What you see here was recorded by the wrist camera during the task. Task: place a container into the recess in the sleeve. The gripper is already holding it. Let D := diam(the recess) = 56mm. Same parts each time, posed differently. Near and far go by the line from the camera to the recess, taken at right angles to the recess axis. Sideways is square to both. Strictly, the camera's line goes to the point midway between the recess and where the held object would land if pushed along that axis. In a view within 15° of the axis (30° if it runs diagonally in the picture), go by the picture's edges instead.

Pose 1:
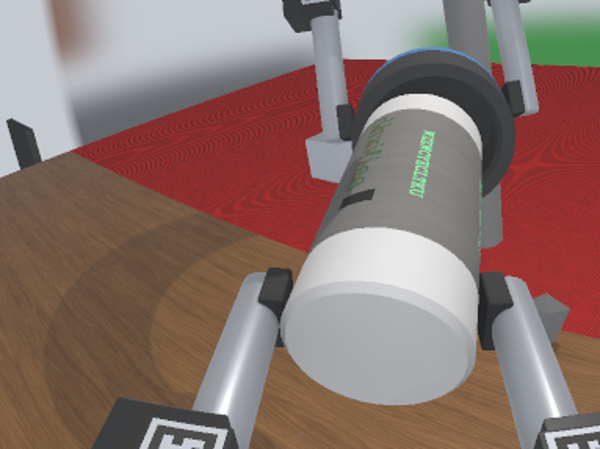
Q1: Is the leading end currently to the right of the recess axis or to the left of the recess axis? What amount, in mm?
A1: 5.3 mm left

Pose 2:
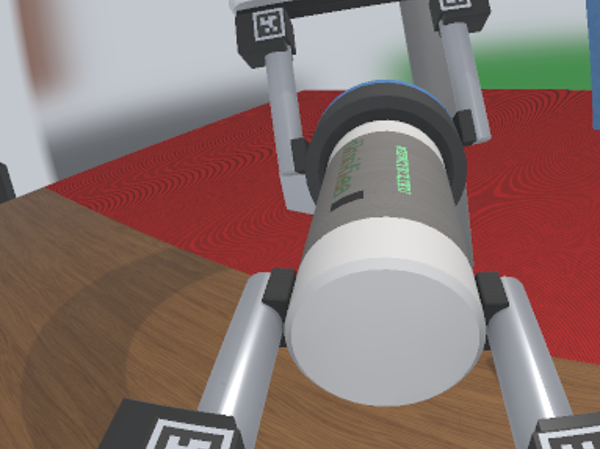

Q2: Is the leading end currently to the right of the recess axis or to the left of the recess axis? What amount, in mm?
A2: 0.0 mm

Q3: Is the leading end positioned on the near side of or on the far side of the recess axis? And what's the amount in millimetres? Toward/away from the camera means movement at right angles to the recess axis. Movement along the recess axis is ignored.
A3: 0.0 mm

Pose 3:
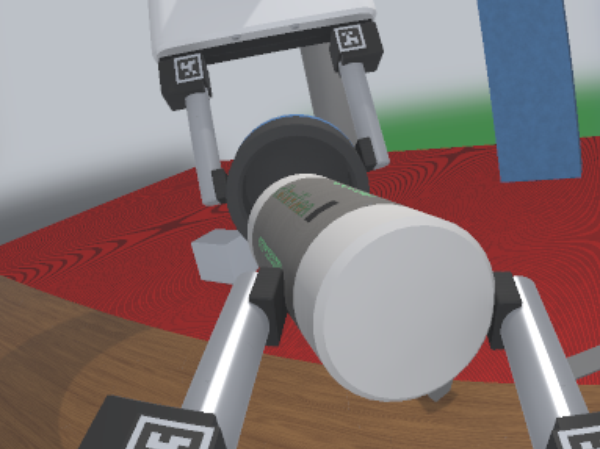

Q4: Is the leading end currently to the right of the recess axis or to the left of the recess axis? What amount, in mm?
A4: 1.4 mm right

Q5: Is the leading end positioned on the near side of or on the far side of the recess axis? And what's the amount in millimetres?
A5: 7.0 mm to the far side

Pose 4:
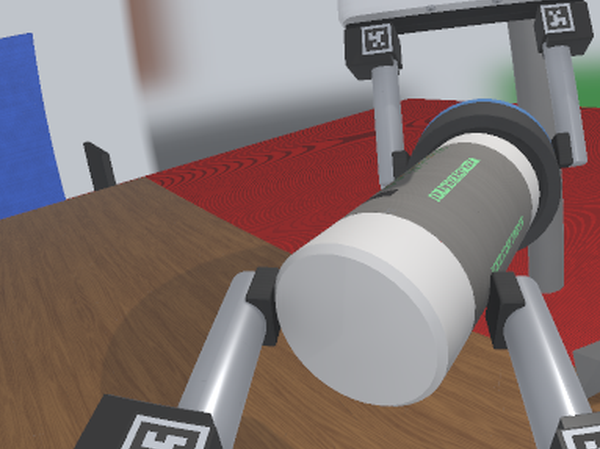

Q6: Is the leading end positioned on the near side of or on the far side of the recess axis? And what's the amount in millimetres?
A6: 5.1 mm to the near side

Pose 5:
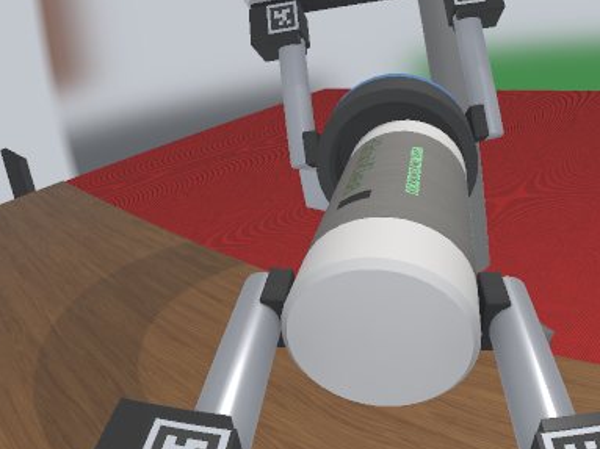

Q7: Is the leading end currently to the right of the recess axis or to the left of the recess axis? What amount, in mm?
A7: 4.7 mm right

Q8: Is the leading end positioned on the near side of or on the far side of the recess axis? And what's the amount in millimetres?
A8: 2.5 mm to the far side

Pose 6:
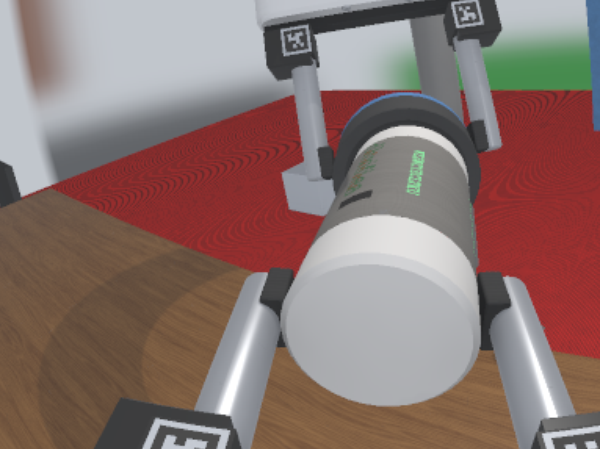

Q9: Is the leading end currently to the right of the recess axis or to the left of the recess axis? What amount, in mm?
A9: 1.1 mm right

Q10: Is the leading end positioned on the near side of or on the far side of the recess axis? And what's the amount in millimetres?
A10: 8.1 mm to the near side

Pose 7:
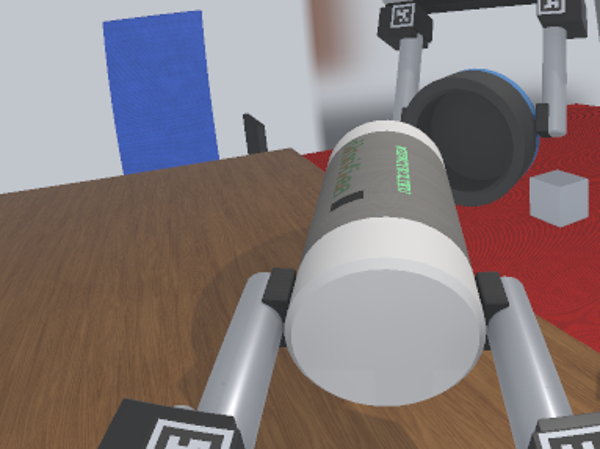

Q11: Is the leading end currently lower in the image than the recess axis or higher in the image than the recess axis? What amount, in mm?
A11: 6.9 mm higher

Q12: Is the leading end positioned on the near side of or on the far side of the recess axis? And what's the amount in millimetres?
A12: 5.1 mm to the far side

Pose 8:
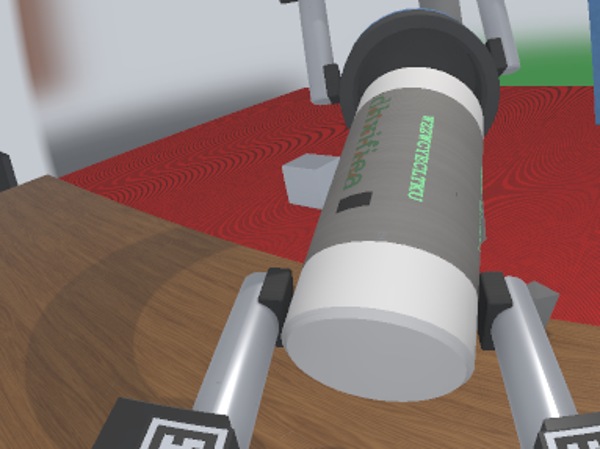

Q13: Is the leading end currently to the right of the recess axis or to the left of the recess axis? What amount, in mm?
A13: 2.1 mm left

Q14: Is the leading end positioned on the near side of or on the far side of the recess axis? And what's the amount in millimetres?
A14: 4.9 mm to the far side
